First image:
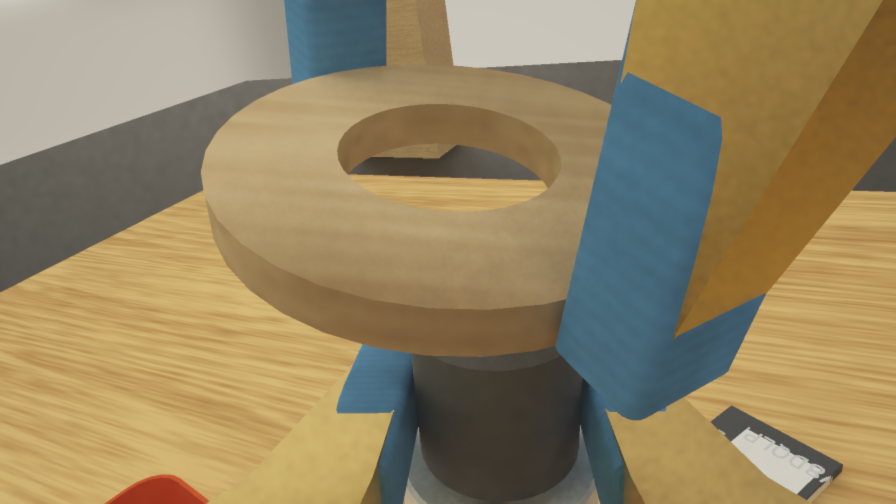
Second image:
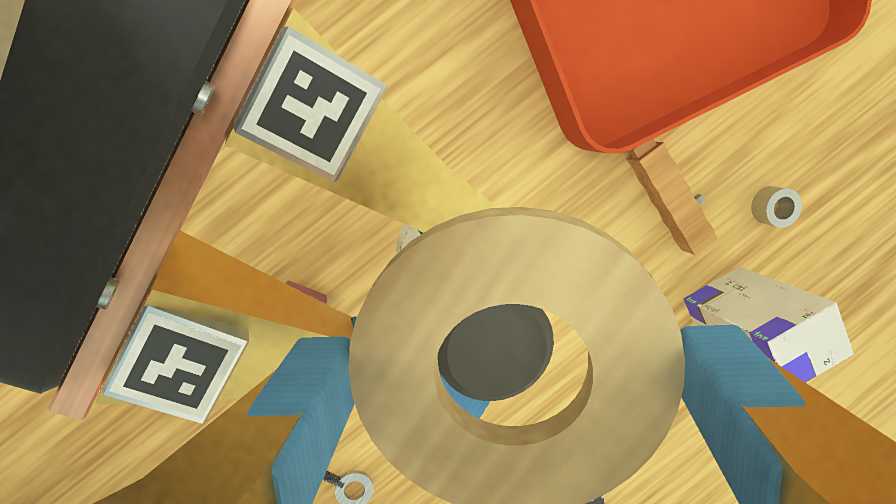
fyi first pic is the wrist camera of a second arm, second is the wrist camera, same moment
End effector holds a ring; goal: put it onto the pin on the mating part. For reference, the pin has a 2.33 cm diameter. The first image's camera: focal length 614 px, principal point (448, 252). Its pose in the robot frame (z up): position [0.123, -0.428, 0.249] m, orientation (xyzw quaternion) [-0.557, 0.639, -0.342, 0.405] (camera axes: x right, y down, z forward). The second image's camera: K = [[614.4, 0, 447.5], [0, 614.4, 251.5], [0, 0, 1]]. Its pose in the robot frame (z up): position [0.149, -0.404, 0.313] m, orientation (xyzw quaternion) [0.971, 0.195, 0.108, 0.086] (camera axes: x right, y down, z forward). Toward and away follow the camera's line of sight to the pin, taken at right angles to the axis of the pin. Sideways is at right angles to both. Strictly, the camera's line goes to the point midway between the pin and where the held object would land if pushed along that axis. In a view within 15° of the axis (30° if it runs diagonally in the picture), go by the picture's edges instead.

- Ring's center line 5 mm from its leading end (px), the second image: (512, 376)
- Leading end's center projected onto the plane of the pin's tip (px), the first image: (455, 325)
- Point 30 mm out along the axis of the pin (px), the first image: (489, 70)
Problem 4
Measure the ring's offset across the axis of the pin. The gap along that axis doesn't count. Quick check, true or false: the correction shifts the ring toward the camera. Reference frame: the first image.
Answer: False
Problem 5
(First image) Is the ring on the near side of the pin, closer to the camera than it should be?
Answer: Yes
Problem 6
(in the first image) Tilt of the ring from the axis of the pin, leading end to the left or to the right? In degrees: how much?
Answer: 7° left
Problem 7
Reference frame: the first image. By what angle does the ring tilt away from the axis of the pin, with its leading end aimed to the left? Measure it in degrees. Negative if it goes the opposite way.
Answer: +7
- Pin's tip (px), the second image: (497, 351)
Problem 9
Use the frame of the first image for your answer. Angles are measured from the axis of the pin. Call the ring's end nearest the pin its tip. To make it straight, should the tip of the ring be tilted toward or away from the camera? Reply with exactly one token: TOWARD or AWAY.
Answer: TOWARD
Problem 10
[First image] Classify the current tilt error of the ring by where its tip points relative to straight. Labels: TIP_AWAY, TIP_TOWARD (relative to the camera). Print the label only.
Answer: TIP_AWAY
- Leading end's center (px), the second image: (512, 360)
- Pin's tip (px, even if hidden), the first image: (495, 303)
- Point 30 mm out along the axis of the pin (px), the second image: (542, 442)
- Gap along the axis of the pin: 18 mm
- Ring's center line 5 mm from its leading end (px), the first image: (449, 153)
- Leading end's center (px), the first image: (447, 193)
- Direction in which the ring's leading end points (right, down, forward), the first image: [-0.06, 0.80, 0.60]
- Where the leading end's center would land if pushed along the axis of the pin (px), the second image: (489, 318)
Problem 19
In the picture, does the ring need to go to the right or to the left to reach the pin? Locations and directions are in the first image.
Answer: It needs to go to the right.
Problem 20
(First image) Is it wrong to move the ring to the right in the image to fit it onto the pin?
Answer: No
